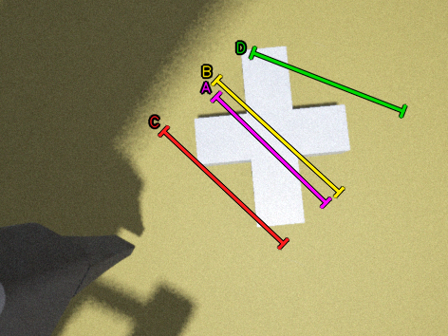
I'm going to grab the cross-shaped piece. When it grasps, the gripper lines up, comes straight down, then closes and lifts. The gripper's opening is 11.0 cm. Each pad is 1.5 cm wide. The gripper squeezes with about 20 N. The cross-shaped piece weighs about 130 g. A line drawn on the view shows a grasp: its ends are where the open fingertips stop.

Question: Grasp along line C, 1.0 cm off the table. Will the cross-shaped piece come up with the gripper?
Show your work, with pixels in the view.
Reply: Open fingertips: (163, 131) and (283, 243)
Way in: clear.
The fingers overlap it by 1.8 cm from their tips.
They meet a corner or a slope.
That's too steep for friction to hold.
Answer: No.
